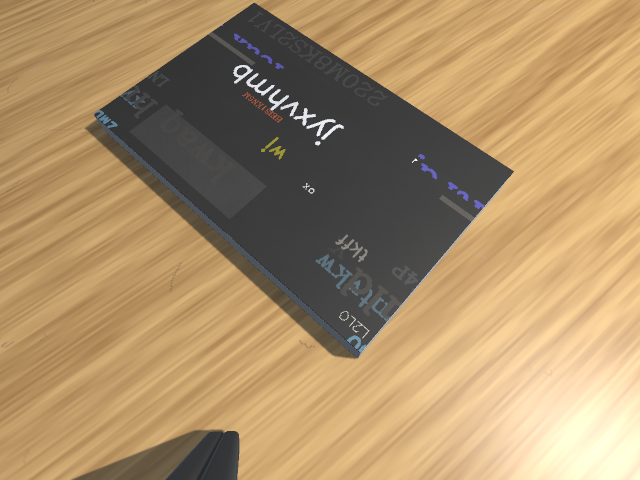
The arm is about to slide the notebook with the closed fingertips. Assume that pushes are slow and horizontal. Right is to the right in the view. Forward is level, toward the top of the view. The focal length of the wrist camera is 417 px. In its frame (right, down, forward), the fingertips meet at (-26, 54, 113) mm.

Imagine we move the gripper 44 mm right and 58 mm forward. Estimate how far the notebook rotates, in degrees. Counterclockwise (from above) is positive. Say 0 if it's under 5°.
19
